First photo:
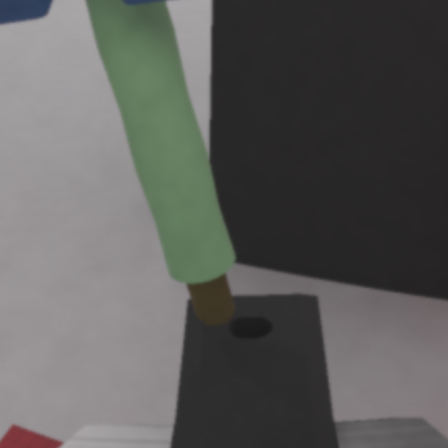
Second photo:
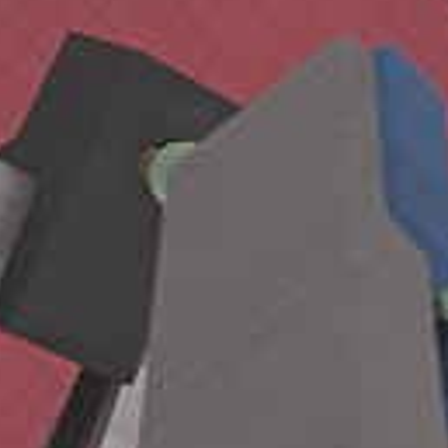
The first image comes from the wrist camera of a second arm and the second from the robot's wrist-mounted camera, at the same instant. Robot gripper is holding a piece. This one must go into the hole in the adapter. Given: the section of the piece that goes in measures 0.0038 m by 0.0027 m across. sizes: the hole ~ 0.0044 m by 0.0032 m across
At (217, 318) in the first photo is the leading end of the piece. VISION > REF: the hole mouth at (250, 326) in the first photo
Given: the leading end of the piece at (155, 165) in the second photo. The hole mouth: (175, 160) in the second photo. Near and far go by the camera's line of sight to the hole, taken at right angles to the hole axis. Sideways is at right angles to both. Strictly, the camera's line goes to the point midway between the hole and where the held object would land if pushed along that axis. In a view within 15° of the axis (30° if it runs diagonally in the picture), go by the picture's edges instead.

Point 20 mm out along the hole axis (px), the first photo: (246, 149)
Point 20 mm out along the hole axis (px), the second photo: (301, 206)
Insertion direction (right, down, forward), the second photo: [-0.56, -0.05, 0.82]
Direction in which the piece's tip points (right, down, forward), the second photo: [-0.42, 0.03, 0.91]
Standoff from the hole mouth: 2 mm
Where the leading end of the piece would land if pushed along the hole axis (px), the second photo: (142, 160)
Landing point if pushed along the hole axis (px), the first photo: (218, 336)
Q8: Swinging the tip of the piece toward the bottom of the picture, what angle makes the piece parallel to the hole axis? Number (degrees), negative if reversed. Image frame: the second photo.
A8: -0.4
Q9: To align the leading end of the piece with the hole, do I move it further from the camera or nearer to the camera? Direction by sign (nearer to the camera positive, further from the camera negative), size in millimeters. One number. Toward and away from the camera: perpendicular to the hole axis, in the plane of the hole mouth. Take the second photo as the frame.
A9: -3
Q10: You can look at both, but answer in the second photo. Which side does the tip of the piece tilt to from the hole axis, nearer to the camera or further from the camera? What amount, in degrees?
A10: Further, 10.4 degrees
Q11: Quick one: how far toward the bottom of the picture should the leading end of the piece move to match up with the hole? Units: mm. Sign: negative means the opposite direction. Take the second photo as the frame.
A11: -1
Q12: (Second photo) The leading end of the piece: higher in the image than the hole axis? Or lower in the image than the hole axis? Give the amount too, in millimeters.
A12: Lower, 1 mm
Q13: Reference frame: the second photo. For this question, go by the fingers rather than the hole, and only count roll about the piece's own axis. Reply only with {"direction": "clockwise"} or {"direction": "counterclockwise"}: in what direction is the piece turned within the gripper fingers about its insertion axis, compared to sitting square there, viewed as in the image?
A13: {"direction": "counterclockwise"}
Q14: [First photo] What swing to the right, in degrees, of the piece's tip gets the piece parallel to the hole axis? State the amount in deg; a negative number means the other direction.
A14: -10.4
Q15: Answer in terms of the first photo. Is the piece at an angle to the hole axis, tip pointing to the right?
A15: Yes
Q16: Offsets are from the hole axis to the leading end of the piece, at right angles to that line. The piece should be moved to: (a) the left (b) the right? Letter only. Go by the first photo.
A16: b
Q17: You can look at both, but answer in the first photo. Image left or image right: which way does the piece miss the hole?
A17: Image left
